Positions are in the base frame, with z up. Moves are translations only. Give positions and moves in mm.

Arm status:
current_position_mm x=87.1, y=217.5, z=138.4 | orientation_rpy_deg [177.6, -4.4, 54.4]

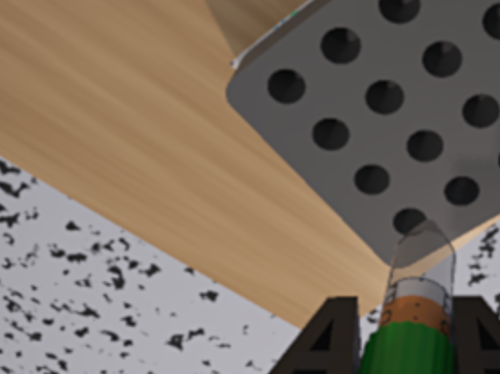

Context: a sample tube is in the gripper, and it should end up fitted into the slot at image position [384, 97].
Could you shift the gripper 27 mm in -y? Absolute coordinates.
x=87.1, y=190.5, z=138.4
